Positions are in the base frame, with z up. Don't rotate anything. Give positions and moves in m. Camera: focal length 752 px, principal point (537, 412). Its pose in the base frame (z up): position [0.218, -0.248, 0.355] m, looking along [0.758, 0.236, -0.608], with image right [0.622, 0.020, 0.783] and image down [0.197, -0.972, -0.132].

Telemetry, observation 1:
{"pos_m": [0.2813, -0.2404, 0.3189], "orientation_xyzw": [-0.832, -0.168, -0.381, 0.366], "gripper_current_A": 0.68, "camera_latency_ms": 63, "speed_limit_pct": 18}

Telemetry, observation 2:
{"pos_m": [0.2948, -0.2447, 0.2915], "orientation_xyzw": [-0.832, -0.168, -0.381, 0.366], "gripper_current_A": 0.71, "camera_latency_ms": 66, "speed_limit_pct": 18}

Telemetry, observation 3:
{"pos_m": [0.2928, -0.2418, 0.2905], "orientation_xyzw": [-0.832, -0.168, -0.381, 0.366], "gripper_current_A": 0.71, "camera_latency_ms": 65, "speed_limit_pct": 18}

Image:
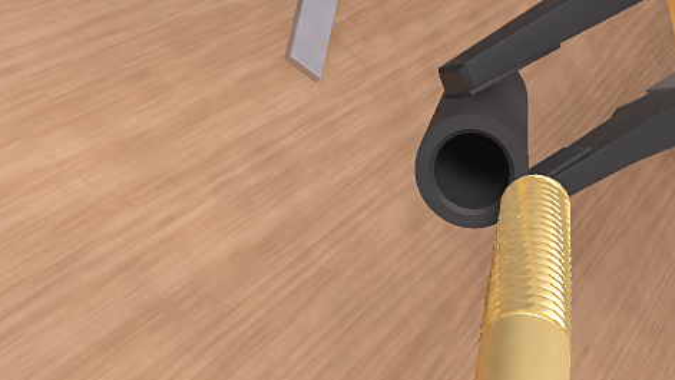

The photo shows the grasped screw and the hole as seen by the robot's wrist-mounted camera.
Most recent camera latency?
65 ms
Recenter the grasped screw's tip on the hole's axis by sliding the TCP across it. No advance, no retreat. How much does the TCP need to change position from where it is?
[-0.0126, 0.0039, -0.0081]
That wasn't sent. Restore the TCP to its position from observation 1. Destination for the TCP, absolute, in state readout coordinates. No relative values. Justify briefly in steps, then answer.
Now at [0.2928, -0.2418, 0.2905]
Move by [-0.0115, 0.0014, 0.0284]
x: 0.2928 - 0.0115 = 0.2813
y: -0.2418 + 0.0014 = -0.2404
z: 0.2905 + 0.0284 = 0.3189
Final answer: [0.2813, -0.2404, 0.3189]
